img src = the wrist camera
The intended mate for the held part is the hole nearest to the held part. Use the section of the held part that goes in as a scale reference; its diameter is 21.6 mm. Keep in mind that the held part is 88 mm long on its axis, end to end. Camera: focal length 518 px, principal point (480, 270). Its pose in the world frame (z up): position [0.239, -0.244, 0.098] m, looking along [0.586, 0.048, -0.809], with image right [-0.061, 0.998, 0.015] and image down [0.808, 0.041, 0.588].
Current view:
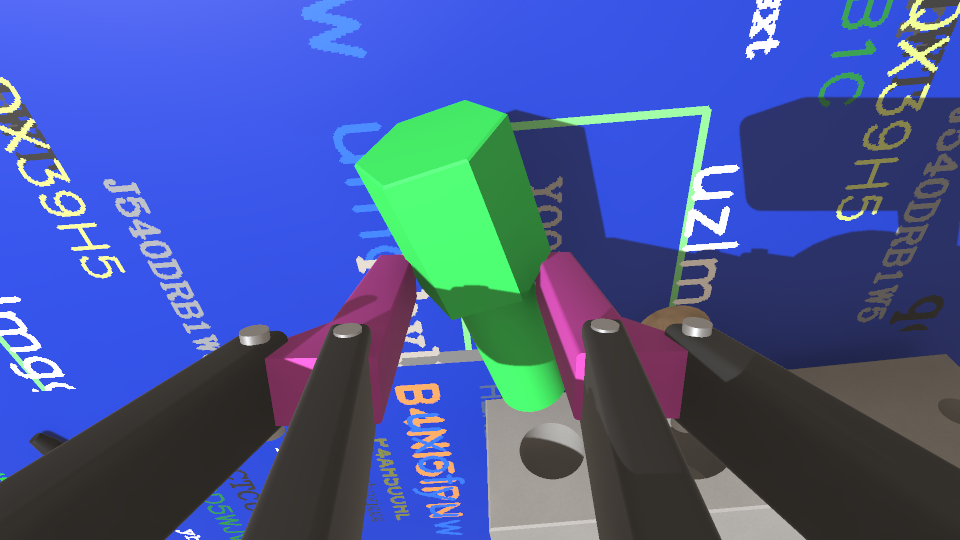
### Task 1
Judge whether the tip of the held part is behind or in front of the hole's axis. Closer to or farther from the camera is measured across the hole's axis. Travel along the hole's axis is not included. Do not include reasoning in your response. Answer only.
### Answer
behind
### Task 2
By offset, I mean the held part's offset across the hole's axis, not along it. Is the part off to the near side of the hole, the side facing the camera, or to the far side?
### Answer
far
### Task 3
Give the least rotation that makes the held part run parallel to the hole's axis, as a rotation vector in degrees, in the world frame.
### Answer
[1, -3, -11]
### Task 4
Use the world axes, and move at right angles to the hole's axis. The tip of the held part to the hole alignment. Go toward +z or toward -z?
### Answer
+z
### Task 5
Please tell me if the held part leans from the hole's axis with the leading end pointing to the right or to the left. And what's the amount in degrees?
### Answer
11 deg right
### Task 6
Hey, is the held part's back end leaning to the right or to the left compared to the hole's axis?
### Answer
left
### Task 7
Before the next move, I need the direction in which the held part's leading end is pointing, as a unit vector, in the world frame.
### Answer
[0.92, 0.38, -0.06]
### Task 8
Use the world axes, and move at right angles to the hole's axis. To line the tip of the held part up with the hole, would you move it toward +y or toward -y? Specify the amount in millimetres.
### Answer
3 mm +y
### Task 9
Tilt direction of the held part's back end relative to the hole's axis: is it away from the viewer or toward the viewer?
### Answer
toward
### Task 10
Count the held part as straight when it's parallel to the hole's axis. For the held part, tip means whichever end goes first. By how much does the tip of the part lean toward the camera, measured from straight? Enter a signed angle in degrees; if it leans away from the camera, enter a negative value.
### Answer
-4°
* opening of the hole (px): (551, 449)
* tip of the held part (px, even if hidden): (535, 385)
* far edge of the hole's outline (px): (548, 423)
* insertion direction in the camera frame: [0.13, 0.80, 0.58]
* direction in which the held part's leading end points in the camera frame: [0.32, 0.73, 0.60]
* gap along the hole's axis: 28 mm
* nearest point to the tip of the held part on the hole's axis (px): (547, 395)
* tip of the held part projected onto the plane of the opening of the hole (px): (540, 439)
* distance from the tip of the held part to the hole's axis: 5 mm
